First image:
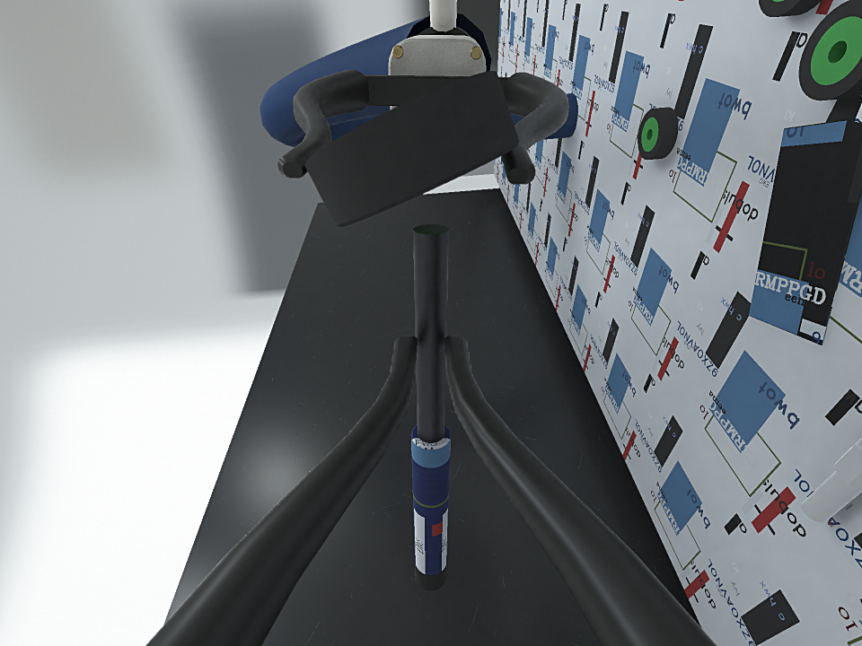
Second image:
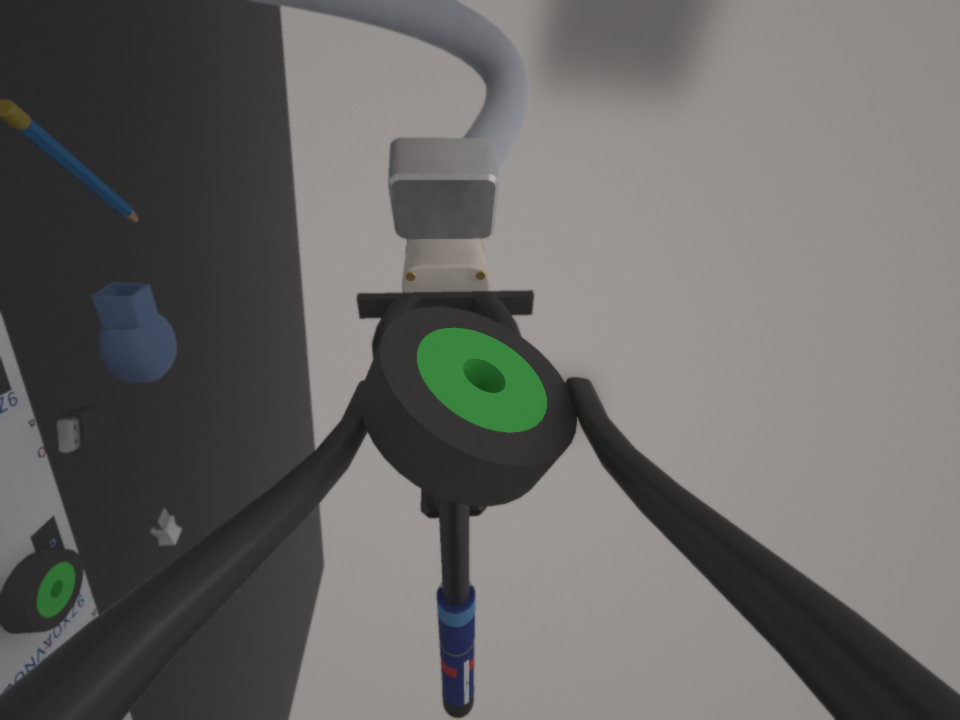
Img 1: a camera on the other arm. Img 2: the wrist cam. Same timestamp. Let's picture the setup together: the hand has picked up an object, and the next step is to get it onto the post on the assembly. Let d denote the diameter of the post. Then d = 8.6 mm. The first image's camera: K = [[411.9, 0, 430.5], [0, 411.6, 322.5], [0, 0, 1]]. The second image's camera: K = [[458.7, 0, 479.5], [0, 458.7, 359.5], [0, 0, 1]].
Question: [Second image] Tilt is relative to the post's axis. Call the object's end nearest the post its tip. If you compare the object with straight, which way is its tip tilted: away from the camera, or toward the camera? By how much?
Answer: Away from the camera, 7.5 degrees
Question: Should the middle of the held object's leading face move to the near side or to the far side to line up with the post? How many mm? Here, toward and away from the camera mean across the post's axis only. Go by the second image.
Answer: 2.5 mm to the far side
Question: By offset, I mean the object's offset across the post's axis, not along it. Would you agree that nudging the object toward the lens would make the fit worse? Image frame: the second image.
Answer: Yes
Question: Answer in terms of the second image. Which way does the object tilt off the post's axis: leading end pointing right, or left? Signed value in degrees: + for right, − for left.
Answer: -23.6
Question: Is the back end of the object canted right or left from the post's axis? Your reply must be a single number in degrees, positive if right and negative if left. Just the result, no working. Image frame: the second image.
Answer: 23.6
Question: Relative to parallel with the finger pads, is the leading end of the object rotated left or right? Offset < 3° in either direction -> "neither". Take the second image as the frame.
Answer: left
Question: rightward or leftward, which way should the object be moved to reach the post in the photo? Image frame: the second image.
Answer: leftward
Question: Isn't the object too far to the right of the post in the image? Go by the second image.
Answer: Yes
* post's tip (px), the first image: x=431, y=229
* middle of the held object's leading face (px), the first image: x=425, y=186
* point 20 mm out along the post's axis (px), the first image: x=431, y=137
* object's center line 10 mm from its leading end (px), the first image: x=408, y=143
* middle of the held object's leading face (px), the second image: x=457, y=419
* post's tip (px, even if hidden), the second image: x=452, y=441
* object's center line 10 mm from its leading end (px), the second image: x=475, y=390
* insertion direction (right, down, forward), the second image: [-0.02, 0.84, 0.54]
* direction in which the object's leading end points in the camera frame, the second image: [-0.42, 0.71, 0.57]
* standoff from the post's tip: 9.3 mm
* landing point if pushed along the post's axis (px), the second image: x=457, y=448
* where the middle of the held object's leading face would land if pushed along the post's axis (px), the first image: x=426, y=226
